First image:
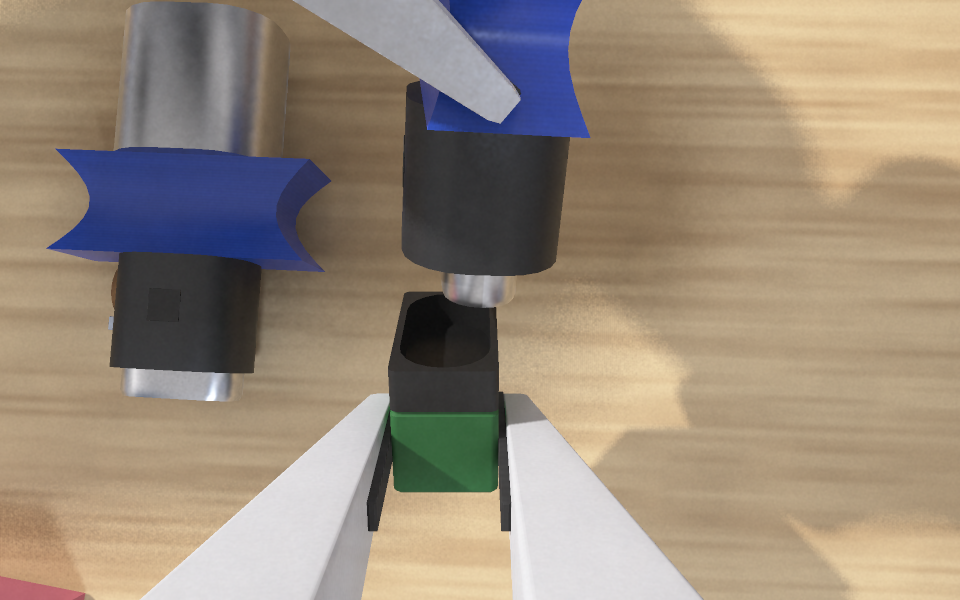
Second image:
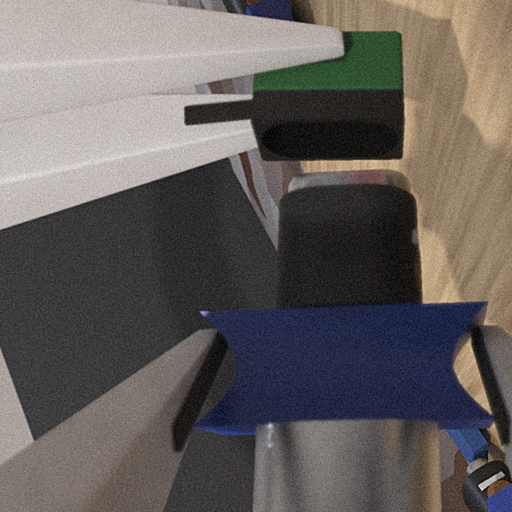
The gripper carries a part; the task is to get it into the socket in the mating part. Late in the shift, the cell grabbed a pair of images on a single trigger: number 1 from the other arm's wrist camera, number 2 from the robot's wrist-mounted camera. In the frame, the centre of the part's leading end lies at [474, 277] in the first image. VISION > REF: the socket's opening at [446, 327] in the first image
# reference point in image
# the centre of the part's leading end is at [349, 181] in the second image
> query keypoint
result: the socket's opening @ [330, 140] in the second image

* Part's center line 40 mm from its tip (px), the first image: [491, 43]
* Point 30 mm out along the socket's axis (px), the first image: [443, 160]
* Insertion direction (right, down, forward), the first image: [0.00, 0.92, 0.40]
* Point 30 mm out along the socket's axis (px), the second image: [328, 264]
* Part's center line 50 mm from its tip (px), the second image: [349, 404]
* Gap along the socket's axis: 0.79 cm
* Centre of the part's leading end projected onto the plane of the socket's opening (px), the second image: [349, 151]
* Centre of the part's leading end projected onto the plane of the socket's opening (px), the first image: [474, 317]
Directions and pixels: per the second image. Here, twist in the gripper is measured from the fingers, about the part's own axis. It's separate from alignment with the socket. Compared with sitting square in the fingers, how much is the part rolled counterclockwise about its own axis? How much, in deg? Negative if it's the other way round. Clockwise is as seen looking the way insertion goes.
5.2
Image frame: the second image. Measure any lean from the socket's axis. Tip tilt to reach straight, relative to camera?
4.0° away from the camera.
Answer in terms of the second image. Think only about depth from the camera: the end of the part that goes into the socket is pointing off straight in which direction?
Toward the camera
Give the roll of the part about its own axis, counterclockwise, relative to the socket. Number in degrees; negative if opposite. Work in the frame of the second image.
5.2
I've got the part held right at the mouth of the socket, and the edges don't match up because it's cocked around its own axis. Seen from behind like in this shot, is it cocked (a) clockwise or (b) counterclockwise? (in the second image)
b
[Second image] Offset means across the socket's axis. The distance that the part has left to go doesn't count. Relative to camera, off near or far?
Far
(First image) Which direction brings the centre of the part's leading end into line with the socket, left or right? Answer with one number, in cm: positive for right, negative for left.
-0.50
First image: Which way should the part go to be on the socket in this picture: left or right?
left
